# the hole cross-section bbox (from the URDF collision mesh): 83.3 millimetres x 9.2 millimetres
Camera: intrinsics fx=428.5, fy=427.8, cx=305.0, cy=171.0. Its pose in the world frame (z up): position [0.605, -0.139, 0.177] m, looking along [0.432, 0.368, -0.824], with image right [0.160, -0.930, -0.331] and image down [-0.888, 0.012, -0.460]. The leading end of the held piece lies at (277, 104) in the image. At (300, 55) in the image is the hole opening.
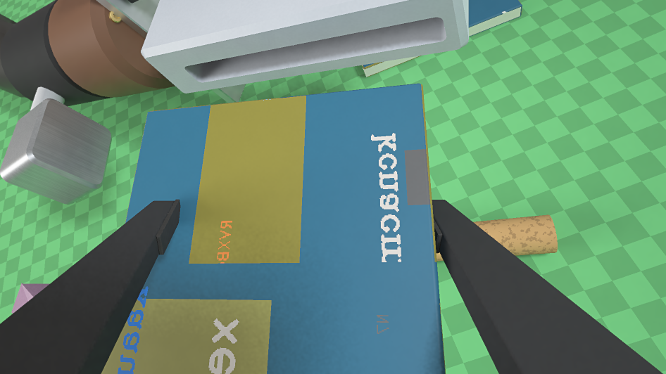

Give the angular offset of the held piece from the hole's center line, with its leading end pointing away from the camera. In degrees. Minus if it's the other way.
0
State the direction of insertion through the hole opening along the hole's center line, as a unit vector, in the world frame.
[1.00, 0.00, 0.04]
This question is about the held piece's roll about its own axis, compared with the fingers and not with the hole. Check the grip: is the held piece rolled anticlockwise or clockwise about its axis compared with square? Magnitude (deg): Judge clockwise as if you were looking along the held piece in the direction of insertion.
Anticlockwise, 15°
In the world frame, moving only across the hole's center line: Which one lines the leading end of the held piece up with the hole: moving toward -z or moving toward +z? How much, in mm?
+z, 1.6 mm
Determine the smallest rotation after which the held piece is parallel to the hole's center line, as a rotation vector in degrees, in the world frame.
[0, 3, -5]
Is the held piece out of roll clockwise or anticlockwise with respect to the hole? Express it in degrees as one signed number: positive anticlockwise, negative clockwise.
-11
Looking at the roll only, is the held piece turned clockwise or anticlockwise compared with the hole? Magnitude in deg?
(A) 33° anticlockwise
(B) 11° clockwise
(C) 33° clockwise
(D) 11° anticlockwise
B
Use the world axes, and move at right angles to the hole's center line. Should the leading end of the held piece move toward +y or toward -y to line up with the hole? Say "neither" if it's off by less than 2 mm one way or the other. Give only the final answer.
-y
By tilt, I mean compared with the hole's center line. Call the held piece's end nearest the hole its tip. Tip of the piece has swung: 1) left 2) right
1
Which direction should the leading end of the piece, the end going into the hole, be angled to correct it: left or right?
right
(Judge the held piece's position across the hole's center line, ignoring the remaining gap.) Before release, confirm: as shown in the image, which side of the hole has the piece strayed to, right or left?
Left
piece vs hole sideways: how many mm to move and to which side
3.7 mm, right
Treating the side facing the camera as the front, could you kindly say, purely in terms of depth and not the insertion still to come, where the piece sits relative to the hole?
Behind it
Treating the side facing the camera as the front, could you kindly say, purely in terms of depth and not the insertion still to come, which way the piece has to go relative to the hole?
Toward the front
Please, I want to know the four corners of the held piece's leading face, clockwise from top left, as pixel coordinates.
(147, 111), (421, 82), (421, 96), (159, 121)
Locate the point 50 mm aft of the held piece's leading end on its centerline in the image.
(265, 278)
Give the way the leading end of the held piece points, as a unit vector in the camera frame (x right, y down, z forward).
[0.04, -0.92, 0.38]
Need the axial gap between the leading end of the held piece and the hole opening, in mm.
16.0 mm
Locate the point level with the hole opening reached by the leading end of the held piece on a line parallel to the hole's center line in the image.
(286, 60)
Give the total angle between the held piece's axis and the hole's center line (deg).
6°
